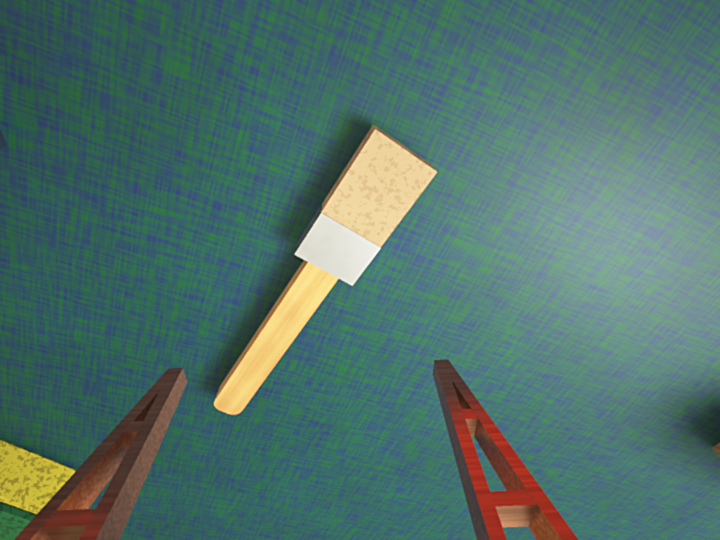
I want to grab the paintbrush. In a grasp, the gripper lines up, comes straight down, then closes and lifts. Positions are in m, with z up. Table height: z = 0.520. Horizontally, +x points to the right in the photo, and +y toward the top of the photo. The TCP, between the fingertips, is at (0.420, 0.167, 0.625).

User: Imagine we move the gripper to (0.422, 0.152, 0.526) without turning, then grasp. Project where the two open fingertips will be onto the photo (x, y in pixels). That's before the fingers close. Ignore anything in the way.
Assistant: (259, 258) and (396, 255)

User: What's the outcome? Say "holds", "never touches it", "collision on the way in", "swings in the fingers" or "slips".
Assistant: holds

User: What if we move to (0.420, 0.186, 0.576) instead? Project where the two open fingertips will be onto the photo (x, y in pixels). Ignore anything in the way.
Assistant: (218, 239) and (411, 235)

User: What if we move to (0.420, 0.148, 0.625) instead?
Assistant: (198, 420) and (428, 411)

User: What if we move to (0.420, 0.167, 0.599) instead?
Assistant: (210, 320) and (418, 314)

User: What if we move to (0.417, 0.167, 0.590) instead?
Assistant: (208, 305) and (405, 300)

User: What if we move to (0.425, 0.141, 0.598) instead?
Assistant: (239, 374) and (427, 368)

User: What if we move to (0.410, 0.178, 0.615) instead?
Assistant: (153, 324) and (396, 317)
